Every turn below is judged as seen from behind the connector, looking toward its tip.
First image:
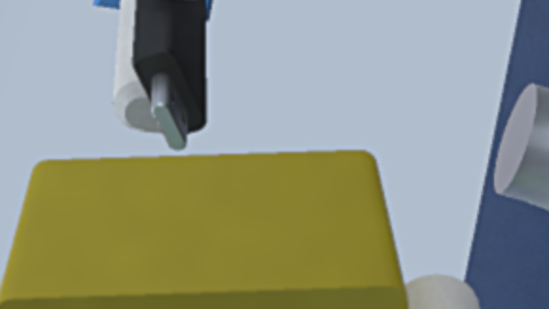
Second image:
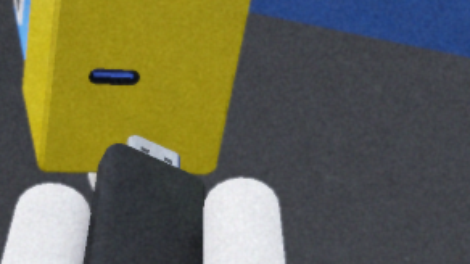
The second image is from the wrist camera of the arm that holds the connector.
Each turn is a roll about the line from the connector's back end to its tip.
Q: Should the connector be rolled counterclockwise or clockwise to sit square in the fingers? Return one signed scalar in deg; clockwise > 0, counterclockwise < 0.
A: -30
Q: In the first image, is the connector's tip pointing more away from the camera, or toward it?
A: Toward
